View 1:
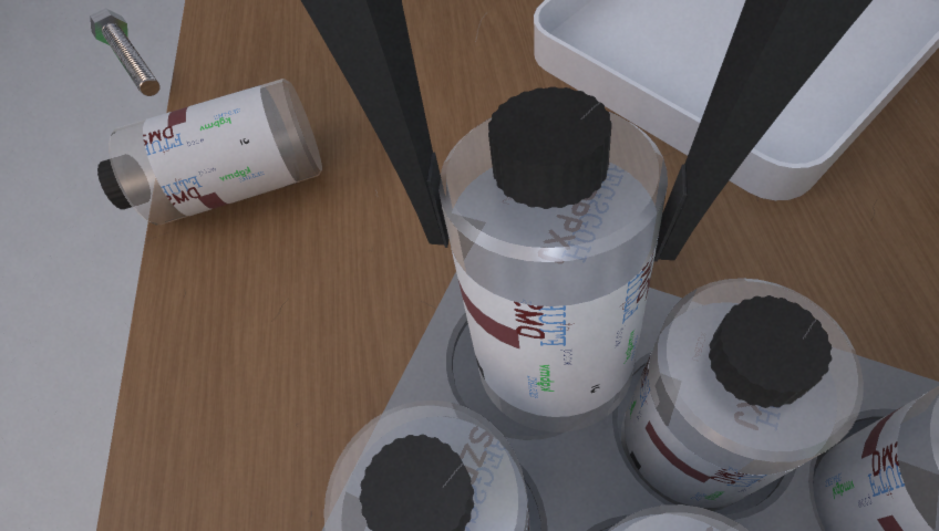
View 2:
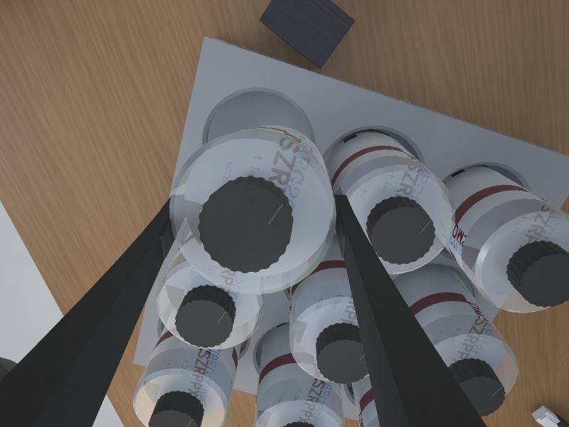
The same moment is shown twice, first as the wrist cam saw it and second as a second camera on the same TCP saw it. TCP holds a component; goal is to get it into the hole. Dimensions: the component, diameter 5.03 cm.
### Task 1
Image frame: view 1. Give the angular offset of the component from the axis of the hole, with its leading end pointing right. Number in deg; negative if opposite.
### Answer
2

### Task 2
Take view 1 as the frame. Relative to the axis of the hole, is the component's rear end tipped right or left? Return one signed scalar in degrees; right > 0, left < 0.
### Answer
-2

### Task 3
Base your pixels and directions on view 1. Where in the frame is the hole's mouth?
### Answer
(527, 357)

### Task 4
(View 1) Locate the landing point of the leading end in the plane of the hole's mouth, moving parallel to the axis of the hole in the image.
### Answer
(553, 385)

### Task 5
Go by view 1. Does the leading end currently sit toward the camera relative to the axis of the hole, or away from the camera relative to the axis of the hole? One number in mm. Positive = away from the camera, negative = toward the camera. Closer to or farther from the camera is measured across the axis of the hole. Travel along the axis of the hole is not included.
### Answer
-10.6

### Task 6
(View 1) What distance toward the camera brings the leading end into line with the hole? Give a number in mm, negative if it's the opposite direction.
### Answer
-10.6

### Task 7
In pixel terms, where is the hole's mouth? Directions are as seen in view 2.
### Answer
(258, 146)

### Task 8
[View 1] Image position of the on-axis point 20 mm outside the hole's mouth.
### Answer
(526, 336)

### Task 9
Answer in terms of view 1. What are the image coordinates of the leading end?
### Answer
(554, 362)

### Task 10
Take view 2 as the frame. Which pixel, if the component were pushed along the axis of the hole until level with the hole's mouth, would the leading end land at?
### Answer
(277, 164)

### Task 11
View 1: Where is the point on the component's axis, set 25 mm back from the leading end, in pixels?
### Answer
(553, 321)

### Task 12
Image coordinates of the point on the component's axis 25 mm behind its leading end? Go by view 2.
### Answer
(271, 184)

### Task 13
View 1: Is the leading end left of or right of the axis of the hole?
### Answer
Right

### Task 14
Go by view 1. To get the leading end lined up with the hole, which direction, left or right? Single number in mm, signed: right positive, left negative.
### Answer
-9.6

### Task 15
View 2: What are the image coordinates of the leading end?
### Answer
(275, 176)

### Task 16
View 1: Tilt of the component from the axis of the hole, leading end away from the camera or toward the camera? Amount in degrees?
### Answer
8 degrees toward
